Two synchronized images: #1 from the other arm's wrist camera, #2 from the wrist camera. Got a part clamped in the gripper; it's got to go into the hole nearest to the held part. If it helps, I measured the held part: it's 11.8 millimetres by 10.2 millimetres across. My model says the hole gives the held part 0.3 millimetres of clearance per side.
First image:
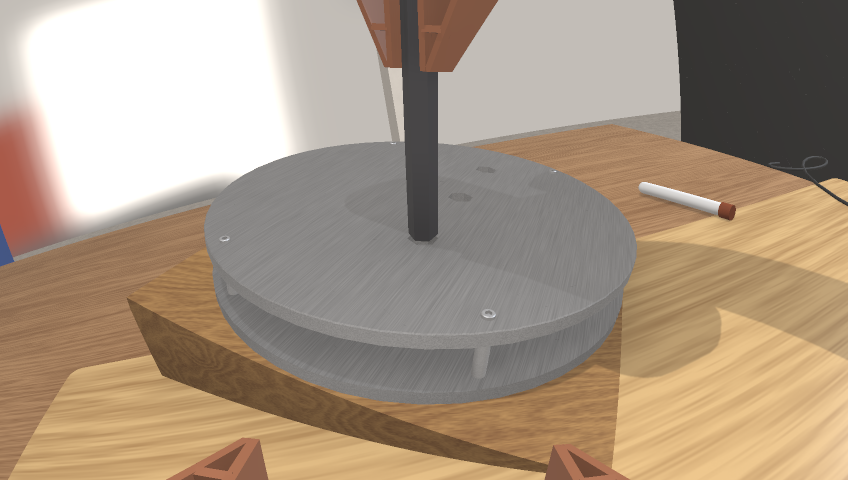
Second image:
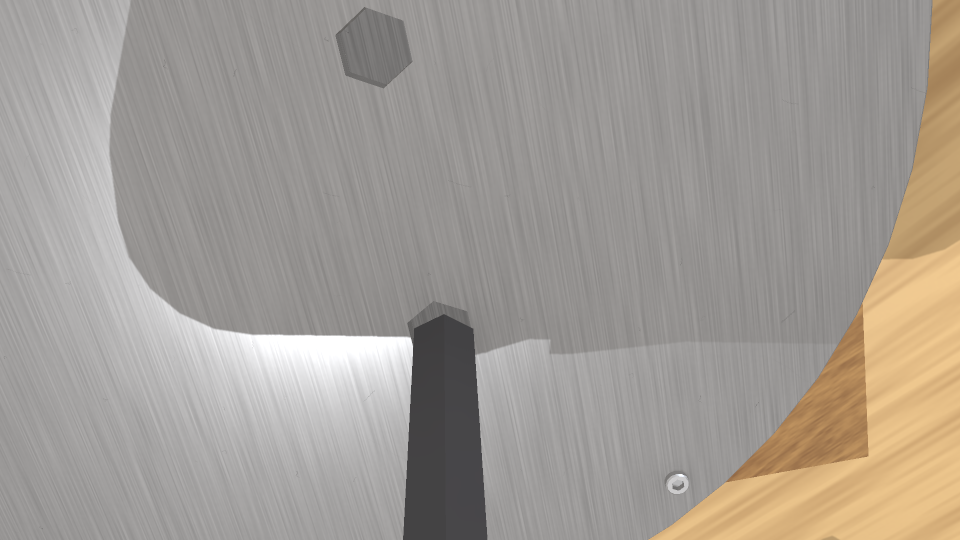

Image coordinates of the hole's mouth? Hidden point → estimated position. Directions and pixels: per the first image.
(422, 238)

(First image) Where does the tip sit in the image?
(423, 234)

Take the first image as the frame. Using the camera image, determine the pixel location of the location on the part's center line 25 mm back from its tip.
(422, 179)

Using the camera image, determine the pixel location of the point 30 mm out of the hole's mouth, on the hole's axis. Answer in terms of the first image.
(427, 166)

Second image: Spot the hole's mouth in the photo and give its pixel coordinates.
(441, 333)

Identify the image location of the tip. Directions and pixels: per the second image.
(443, 340)

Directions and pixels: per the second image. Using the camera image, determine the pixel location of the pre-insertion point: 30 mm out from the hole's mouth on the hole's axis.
(436, 419)

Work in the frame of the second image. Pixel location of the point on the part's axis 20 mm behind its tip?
(444, 412)

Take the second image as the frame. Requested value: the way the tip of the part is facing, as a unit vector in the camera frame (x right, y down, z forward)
[-0.04, -0.48, 0.88]

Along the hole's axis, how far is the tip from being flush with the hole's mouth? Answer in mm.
2 mm

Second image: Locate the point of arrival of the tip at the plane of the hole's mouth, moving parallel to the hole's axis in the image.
(443, 336)

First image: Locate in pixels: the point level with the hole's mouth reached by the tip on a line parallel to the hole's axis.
(423, 239)

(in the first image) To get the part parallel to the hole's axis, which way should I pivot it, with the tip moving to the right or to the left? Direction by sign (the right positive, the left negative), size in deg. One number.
-4

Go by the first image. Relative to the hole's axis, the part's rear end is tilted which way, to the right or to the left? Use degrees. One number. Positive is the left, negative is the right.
4

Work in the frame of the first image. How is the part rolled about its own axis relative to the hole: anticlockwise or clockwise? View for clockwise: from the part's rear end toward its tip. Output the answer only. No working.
Clockwise

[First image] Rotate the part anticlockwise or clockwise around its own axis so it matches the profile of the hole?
Anticlockwise

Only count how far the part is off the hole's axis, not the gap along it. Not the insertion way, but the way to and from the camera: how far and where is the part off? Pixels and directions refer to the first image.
1 mm too close to the camera

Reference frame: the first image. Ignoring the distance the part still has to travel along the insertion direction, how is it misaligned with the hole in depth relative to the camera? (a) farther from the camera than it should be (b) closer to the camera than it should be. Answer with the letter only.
b

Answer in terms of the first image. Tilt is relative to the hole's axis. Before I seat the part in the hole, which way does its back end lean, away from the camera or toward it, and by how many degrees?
Toward the camera, by 8 degrees.

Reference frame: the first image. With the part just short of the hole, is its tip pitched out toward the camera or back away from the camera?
Back away from the camera

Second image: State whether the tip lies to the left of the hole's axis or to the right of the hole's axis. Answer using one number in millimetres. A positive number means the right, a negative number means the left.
1
